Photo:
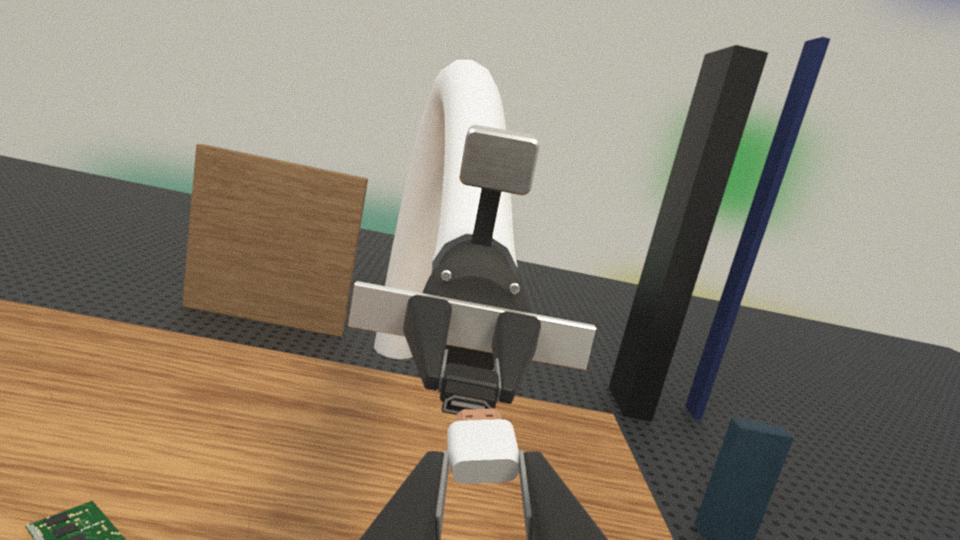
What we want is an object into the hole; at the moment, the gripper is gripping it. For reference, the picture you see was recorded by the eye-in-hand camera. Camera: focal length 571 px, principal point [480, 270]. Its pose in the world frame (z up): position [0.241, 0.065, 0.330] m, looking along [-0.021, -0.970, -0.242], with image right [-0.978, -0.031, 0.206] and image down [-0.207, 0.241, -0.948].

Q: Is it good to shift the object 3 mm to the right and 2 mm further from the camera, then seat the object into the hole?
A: No. That move goes the wrong way. Tilt the object's rear end 6° to the left and 5° nearer to the camera, pivoting on its tip. Turn it 11° clockwise, as seen from its rear end. Move the object 3 mm to the left and 2 mm further from the camera. Then push it straight in.
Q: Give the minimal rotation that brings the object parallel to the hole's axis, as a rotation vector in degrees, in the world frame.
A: [4, 0, -6]
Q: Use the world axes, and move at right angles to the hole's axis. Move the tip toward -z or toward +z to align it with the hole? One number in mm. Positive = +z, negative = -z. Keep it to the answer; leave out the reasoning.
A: -2
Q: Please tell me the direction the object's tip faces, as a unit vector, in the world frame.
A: [0.11, -0.99, 0.02]
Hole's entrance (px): [468, 406]
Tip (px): [478, 415]
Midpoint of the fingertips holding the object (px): [483, 460]
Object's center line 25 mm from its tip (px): [484, 464]
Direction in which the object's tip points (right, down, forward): [-0.07, -0.28, 0.96]
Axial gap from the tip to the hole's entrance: 10 mm
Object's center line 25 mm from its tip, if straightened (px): [476, 456]
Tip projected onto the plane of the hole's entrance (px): [478, 401]
